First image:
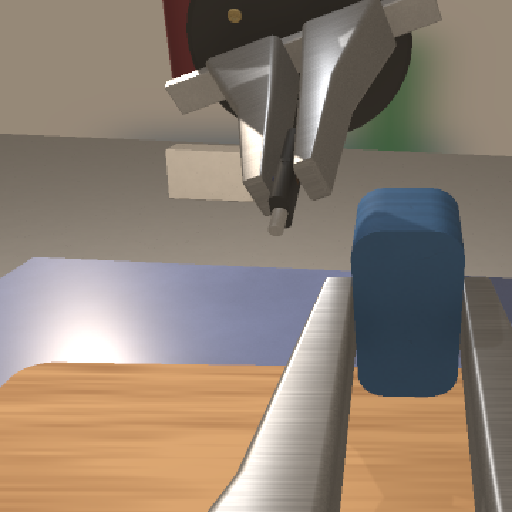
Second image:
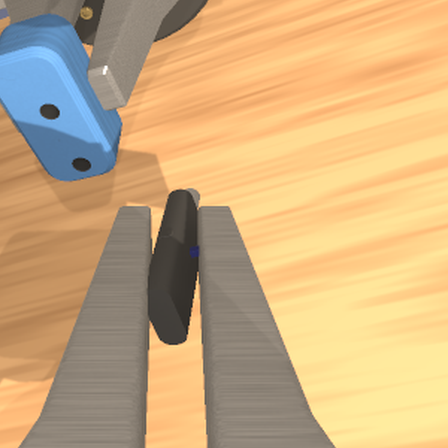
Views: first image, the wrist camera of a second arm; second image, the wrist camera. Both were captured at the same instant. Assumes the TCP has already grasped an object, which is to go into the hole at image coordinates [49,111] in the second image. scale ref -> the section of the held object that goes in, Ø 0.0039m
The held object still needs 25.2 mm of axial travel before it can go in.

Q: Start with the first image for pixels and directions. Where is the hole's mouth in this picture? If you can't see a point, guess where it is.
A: [402, 254]

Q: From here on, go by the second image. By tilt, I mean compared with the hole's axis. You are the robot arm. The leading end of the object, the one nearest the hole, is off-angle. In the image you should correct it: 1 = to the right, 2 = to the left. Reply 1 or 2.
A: 2

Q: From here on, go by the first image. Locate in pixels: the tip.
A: [275, 231]

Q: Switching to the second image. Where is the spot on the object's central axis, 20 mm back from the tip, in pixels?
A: [177, 259]

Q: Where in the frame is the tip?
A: [190, 195]

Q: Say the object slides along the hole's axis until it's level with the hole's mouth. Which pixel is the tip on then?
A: [193, 117]

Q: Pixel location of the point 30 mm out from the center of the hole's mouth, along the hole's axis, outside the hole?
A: [20, 205]

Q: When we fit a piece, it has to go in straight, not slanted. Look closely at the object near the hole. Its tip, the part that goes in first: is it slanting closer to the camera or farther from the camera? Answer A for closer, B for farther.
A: B

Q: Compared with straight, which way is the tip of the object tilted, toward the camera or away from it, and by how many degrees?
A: Away from the camera, 10°

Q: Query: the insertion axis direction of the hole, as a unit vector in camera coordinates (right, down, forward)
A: [0.05, -0.64, 0.77]

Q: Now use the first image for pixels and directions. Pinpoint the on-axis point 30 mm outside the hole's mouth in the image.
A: [403, 180]

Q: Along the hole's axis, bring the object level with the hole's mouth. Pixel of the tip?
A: [253, 298]

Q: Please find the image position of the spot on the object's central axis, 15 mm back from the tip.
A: [285, 189]
